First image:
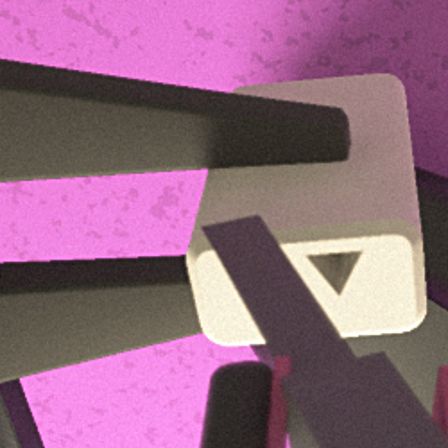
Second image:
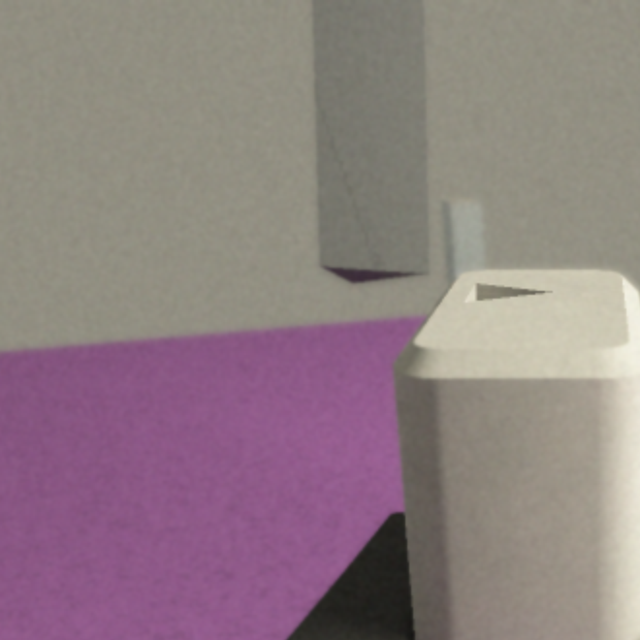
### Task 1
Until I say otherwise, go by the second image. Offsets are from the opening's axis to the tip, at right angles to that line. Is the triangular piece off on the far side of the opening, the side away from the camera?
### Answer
No
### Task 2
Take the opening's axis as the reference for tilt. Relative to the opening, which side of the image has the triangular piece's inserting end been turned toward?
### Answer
Left
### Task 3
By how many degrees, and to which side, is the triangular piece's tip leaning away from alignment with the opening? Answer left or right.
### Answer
2 degrees, left
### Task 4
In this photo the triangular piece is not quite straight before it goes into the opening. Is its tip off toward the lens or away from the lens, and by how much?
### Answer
Toward the lens, 19°
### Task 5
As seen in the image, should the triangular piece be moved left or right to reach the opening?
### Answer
Right
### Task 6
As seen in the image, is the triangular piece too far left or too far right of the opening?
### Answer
Too far left
